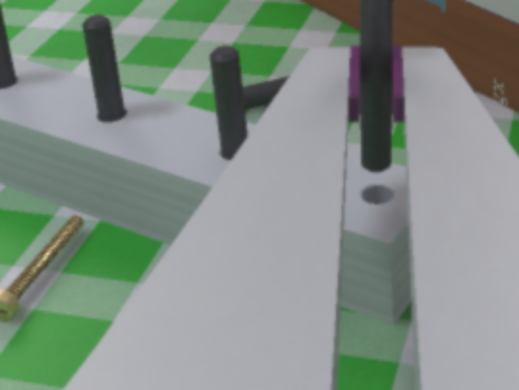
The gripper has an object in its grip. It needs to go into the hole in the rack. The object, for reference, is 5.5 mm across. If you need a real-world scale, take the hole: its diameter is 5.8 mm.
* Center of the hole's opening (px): (377, 193)
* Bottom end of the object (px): (376, 166)
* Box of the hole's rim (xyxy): [361, 183, 393, 203]
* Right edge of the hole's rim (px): (393, 192)
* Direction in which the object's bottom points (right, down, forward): [0.00, 0.91, 0.42]
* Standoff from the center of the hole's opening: 6 mm
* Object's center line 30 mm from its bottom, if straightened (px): (369, 13)
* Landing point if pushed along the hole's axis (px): (377, 196)
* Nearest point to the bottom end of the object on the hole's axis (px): (376, 163)
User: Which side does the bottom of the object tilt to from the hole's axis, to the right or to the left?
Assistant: Left
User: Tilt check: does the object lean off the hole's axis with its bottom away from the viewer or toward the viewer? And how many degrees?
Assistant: 0°
